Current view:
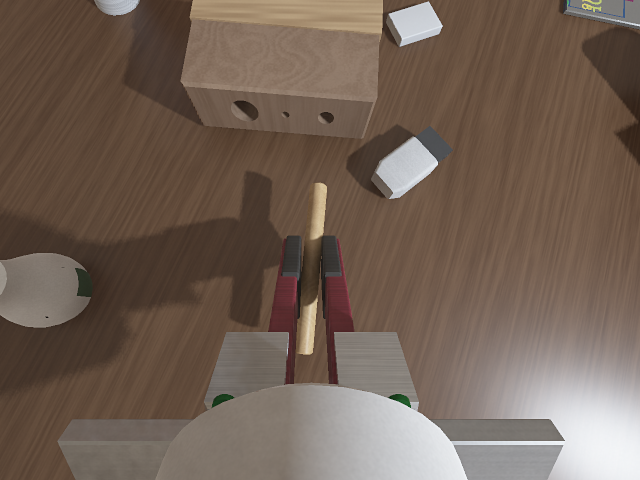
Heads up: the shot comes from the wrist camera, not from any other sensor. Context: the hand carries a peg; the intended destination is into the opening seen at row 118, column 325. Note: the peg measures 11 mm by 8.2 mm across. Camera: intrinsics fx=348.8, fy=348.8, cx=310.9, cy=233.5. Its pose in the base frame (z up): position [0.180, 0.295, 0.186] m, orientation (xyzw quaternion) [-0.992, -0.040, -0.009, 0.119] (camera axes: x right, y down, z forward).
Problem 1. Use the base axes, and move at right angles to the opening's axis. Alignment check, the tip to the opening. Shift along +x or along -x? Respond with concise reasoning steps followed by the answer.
Move right ≈ 1.1 mm, along [1.00, 0.00, 0.02]
Move to the far side ≈ 8.1 mm, along [0.02, 0.00, -1.00]
x: 1.1 × 1.0 + 8.1 × 0.02 = 1.3 mm
Answer: +x
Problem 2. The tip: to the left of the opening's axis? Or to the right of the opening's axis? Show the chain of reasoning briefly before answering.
Tip at [318, 186], opening at [325, 118]
Gap along the axis ≈ 41.8 mm
Pushed straight in, it lands at [324, 109]
Its miss has a component of 2.1 px left
Scale that way ≈ 1.93 px/mm
Offset = 2.1 / 1.93 = 1.1 mm
Answer: Left
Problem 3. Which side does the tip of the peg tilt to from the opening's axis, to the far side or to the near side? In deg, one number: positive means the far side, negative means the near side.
-2
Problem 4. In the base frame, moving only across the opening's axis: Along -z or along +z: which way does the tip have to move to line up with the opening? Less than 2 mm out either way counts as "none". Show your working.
Move right ≈ 1.1 mm, along [1.00, 0.00, 0.02]
Move to the far side ≈ 8.1 mm, along [0.02, 0.00, -1.00]
z: 1.1 × 0.02 + 8.1 × -1.0 = -8.1 mm
Answer: -z
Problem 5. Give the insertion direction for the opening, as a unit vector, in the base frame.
[0.00, 1.00, 0.00]
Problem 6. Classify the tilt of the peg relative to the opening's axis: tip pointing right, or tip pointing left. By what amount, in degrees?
1° right
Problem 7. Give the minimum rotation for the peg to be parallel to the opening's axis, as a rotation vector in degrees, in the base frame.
[-2, 0, 1]
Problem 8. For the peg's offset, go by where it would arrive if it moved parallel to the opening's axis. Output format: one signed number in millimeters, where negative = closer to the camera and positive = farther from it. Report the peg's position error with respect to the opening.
-8.1
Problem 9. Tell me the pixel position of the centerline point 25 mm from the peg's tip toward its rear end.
[314, 236]
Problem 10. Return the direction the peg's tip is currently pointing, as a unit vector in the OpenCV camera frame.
[0.09, -0.97, 0.21]
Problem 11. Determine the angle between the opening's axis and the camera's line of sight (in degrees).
58
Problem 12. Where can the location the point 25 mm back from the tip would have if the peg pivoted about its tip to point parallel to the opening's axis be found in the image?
[314, 236]
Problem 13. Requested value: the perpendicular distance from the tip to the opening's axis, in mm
8.2
